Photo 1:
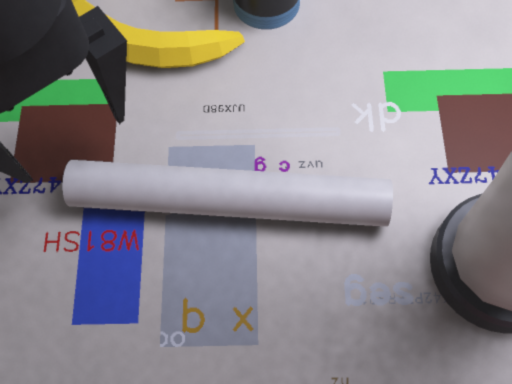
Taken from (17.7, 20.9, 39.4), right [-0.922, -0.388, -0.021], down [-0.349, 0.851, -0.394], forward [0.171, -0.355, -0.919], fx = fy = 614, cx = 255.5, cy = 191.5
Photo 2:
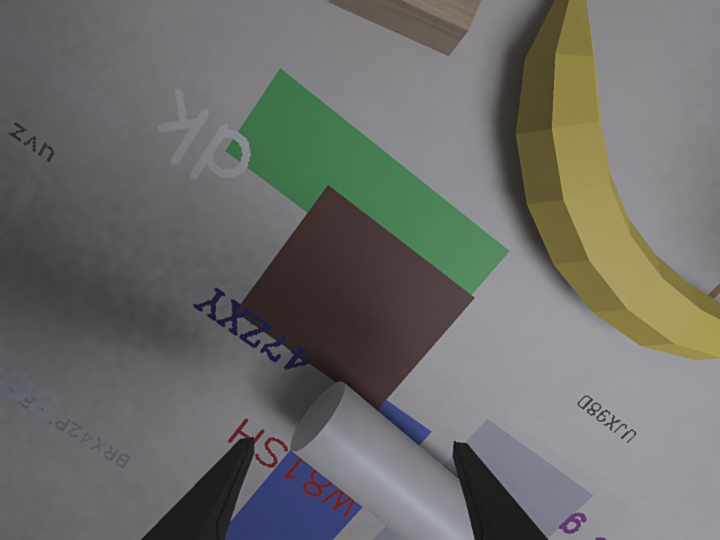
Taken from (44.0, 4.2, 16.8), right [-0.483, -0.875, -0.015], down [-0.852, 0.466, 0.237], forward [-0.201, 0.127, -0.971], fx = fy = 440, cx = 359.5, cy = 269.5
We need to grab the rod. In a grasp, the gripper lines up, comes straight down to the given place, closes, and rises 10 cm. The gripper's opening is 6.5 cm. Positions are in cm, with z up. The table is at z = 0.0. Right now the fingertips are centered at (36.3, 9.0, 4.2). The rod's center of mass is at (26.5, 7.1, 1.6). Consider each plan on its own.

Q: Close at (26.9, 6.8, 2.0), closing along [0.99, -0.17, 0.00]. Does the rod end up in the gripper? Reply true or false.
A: false

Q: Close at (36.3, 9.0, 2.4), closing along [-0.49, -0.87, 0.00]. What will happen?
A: It slips out as the fingers close.

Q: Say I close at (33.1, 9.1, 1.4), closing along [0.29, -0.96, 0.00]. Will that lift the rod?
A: Yes.
